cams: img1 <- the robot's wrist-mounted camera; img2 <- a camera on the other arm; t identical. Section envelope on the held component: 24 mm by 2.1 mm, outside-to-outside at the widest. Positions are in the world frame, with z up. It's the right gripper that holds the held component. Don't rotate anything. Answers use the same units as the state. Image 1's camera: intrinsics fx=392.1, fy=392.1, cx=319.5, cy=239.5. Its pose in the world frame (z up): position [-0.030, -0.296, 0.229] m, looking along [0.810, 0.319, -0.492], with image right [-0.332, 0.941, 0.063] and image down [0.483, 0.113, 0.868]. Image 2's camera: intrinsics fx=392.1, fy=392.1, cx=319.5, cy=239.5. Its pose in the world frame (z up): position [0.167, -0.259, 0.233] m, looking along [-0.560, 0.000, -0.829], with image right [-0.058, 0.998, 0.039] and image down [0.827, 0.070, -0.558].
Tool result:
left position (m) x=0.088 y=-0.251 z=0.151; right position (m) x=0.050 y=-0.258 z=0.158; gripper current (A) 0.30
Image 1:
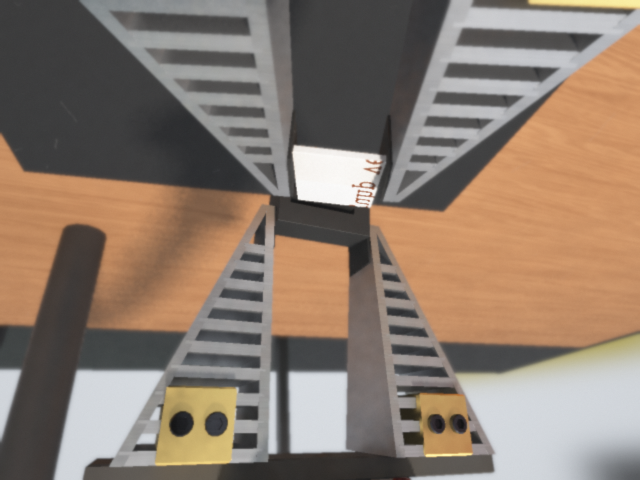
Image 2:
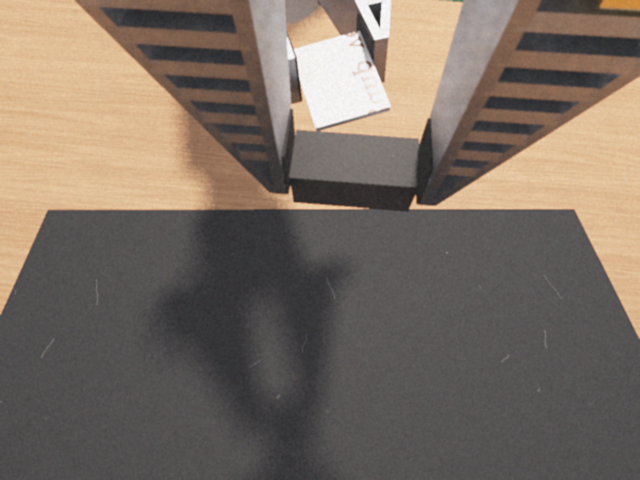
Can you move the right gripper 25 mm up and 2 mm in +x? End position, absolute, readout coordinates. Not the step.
x=0.052 y=-0.258 z=0.183
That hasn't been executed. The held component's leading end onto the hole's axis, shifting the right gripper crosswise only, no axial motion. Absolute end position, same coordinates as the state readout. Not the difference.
x=0.050 y=-0.258 z=0.156
